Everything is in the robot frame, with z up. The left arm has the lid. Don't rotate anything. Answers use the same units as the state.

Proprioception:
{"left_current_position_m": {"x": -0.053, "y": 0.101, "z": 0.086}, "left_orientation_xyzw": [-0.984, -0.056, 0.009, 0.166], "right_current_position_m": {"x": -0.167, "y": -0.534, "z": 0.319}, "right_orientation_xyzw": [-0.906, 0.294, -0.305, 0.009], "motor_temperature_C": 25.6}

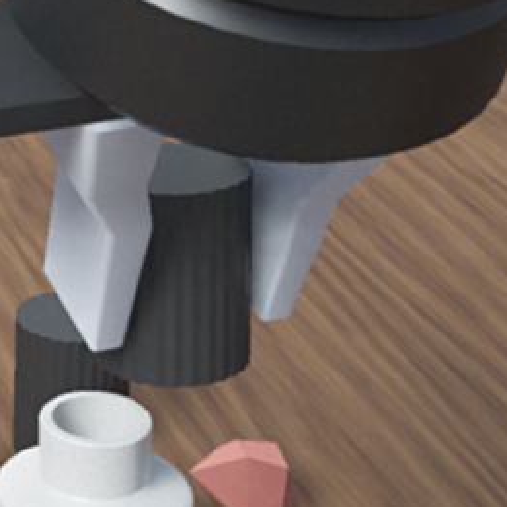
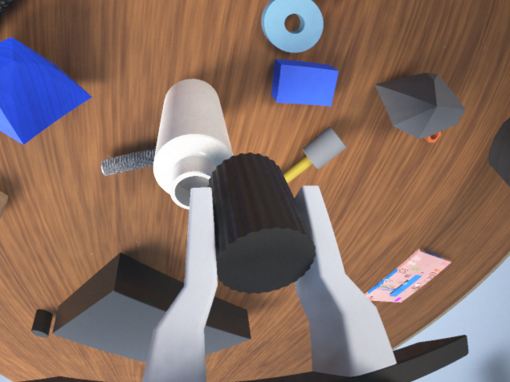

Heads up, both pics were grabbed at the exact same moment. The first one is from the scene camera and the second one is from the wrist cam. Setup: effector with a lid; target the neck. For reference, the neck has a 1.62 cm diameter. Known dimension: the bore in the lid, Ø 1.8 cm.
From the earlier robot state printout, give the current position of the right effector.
{"x": -0.167, "y": -0.534, "z": 0.319}
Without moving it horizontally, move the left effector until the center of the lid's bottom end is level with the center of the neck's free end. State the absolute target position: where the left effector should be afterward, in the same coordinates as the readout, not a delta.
{"x": -0.053, "y": 0.101, "z": 0.081}
